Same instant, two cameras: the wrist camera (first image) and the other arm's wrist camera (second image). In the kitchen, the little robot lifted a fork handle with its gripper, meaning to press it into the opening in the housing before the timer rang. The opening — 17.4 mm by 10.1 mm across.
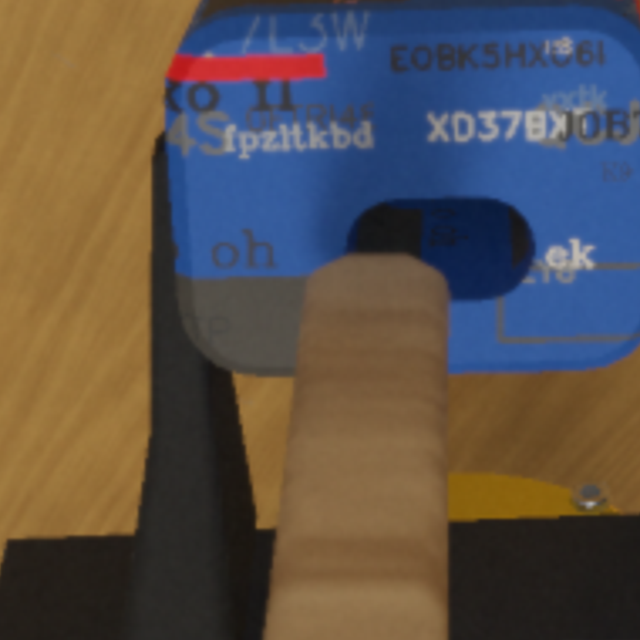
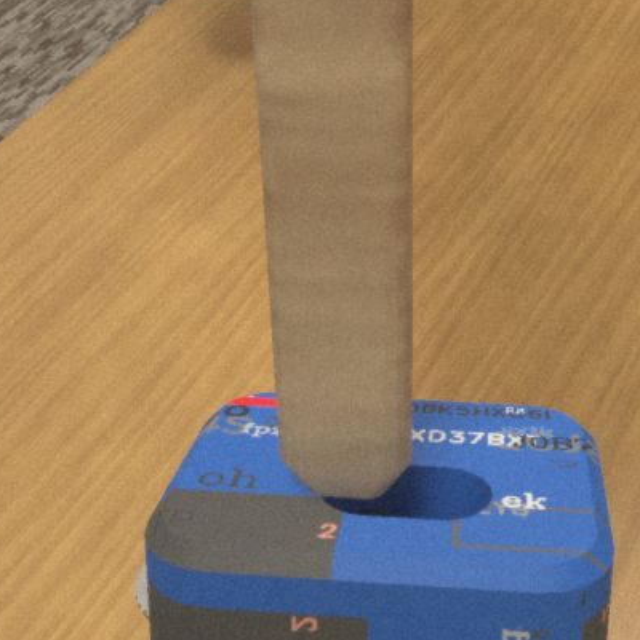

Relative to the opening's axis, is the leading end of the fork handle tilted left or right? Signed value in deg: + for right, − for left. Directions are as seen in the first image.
-0.7

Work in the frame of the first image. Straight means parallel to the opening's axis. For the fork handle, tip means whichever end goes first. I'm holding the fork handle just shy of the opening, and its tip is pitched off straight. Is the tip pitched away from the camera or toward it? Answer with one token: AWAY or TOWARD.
TOWARD

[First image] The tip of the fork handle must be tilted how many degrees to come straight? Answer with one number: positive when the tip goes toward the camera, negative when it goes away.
-9.4°
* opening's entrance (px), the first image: [440, 250]
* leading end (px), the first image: [377, 270]
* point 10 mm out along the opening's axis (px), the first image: [439, 288]
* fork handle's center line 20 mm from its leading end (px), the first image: [370, 387]
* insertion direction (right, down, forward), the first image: [0.04, -0.31, 0.95]
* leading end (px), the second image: [346, 485]
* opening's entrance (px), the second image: [405, 490]
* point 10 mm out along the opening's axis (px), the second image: [407, 399]
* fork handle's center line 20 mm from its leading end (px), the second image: [341, 313]
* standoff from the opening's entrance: 1 mm
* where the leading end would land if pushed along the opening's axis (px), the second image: [346, 494]
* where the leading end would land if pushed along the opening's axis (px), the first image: [378, 266]

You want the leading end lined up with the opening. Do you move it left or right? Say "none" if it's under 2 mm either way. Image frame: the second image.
right

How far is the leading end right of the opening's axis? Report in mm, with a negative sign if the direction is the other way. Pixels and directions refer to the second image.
-6
